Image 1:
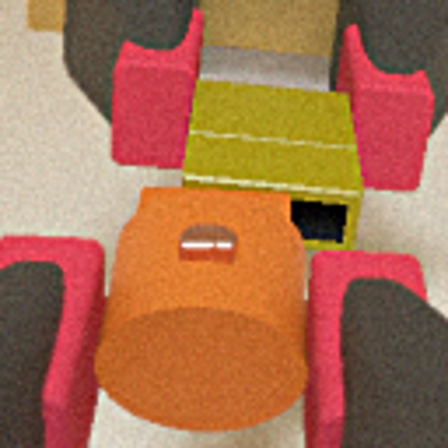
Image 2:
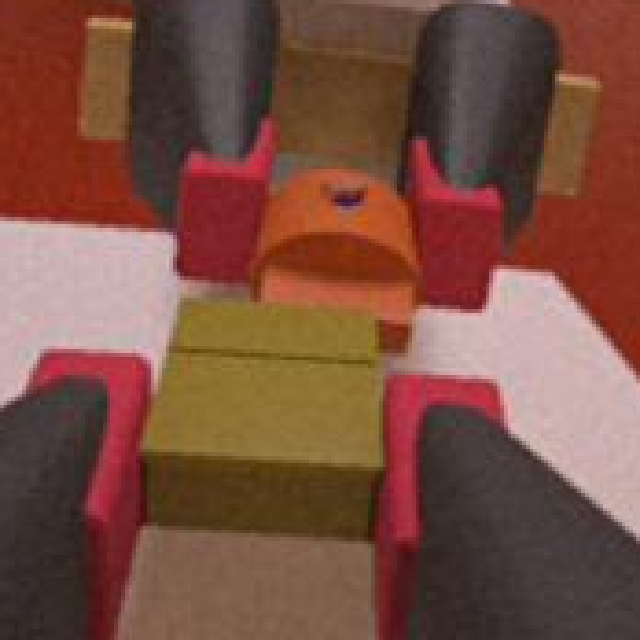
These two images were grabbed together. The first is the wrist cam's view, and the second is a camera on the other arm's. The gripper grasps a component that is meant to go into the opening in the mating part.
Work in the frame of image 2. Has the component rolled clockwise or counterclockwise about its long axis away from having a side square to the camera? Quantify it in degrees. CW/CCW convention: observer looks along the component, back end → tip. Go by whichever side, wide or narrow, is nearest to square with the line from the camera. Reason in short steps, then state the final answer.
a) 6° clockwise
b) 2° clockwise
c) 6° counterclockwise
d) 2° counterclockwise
Across its tip, its midline runs from (261, 322) to (408, 339)
Square to the camera, that would run from (261, 329) to (408, 332)
So it's rolled about 6° counterclockwise
=> c

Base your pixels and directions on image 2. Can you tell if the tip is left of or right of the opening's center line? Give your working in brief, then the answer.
Tip at (335, 331), opening at (276, 335)
Gap along the axis ≈ 0.1 mm
Pushed straight in, it lands at (335, 331)
Its miss has a component of 58.5 px right
Scale that way ≈ 9.25 px/mm
Offset = 58.5 / 9.25 = 6.3 mm
=> right

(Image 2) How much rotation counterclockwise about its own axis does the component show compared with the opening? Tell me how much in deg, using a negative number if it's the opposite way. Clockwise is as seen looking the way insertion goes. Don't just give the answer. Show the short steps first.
Across its tip, its midline runs from (261, 322) to (408, 339)
Matched to the opening, that would run from (261, 326) to (408, 336)
So it's rolled about 3° counterclockwise
=> 3

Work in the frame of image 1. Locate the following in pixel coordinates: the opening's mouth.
(269, 216)

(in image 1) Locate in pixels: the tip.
(215, 205)

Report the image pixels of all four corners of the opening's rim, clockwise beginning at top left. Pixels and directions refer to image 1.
(194, 189), (348, 204), (342, 243), (191, 228)

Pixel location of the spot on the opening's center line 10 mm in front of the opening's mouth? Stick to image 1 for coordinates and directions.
(269, 259)

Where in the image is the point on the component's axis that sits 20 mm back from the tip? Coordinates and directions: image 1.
(207, 295)

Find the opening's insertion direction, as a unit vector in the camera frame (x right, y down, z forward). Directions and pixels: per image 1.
[0.03, -0.51, 0.86]

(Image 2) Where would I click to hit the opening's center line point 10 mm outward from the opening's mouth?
(280, 295)

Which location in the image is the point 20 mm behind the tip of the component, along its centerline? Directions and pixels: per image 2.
(336, 257)

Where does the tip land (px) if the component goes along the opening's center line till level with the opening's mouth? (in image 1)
(215, 204)
